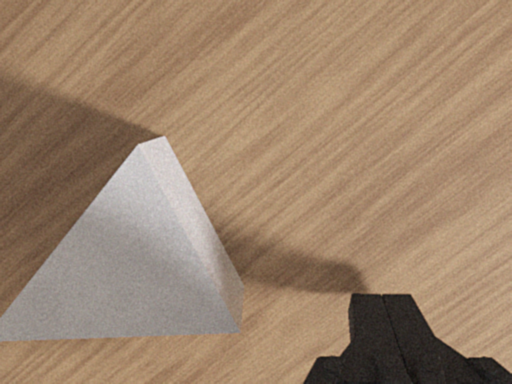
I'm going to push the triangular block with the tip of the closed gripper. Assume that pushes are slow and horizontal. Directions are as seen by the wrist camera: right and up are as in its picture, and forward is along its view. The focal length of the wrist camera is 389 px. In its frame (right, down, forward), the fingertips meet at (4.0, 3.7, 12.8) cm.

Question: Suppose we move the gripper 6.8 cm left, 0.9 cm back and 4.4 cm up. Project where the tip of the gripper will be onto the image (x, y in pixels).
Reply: (163, 168)

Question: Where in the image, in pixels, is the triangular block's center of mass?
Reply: (135, 257)

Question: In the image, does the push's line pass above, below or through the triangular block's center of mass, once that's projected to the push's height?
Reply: Above it

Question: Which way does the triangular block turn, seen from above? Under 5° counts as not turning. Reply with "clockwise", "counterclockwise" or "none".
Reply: counterclockwise
